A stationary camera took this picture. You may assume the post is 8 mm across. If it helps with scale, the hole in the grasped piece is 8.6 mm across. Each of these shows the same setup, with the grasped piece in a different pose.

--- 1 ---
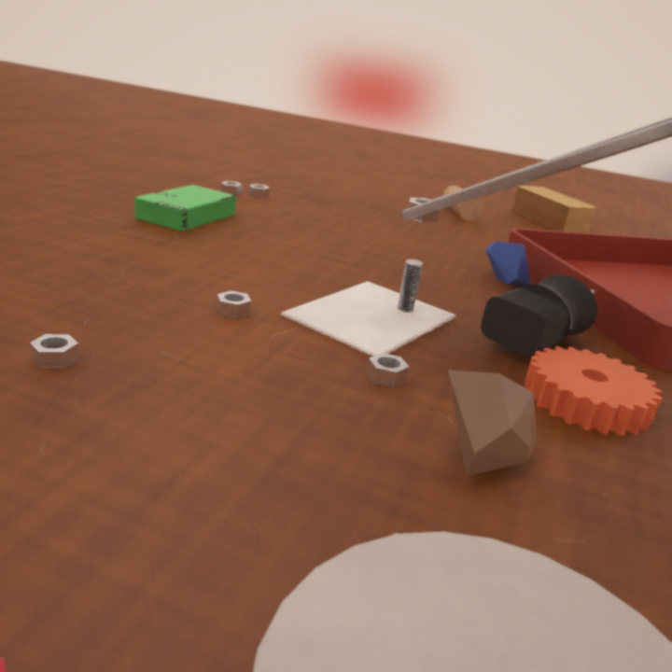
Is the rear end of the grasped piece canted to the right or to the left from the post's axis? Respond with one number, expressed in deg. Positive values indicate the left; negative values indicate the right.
0

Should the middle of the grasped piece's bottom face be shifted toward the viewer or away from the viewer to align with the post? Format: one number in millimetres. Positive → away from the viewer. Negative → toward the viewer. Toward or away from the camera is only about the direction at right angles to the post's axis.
4.8

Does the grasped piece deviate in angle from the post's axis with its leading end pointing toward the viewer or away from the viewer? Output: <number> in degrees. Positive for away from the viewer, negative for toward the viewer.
0

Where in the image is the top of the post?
(414, 262)

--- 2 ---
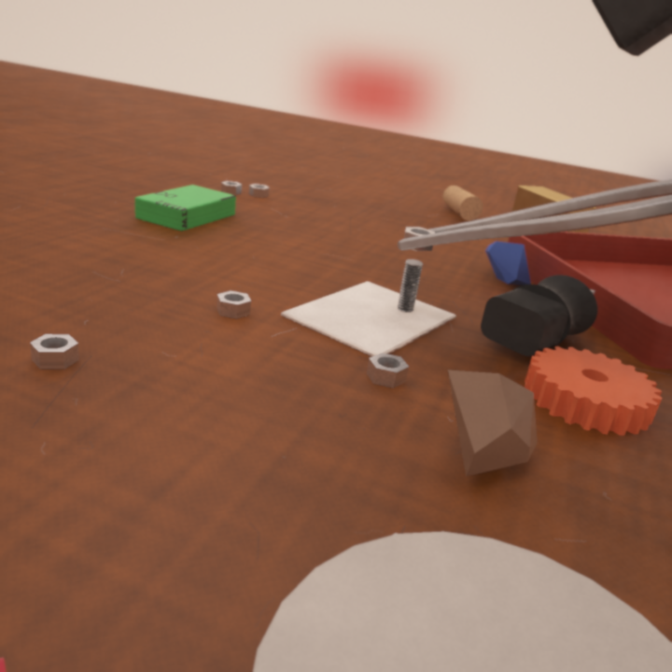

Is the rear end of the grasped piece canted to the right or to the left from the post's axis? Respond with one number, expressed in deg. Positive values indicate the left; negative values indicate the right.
0

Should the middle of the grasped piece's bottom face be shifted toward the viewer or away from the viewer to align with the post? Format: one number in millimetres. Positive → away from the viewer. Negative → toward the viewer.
0.0

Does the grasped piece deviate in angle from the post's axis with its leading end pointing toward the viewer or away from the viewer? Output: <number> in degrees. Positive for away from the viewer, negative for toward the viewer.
0

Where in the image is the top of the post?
(414, 262)
